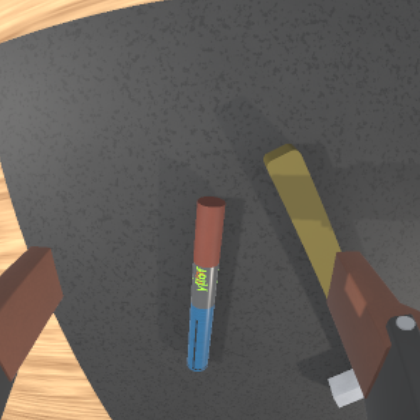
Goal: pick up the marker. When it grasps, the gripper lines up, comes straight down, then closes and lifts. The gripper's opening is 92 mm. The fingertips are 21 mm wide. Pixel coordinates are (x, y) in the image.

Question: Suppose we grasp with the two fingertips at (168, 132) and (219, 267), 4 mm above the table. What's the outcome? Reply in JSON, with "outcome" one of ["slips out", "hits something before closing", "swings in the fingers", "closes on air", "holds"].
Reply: {"outcome": "hits something before closing"}
